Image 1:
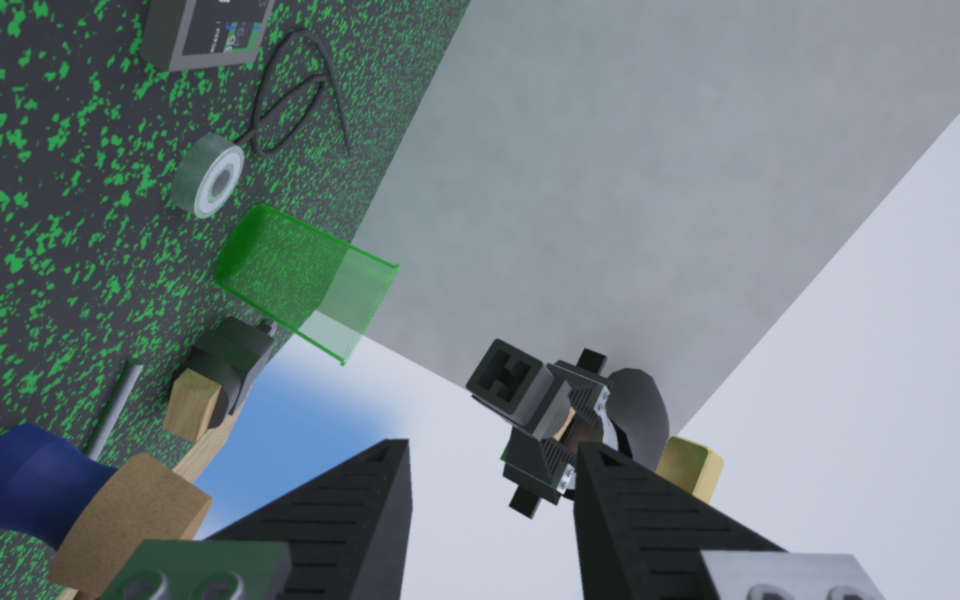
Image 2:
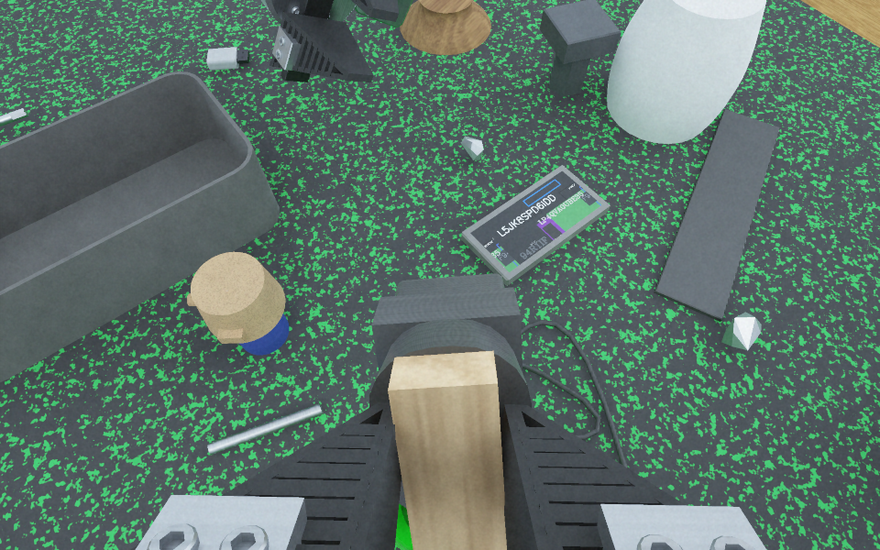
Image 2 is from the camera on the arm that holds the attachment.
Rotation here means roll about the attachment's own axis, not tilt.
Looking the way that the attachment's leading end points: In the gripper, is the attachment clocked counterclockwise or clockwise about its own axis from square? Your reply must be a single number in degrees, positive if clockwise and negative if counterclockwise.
-5.3
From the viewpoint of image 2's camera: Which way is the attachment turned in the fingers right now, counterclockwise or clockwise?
counterclockwise
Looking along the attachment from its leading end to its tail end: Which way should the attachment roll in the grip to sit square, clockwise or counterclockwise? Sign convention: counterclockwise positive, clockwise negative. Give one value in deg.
5.3
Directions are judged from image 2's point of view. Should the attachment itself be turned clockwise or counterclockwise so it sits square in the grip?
clockwise
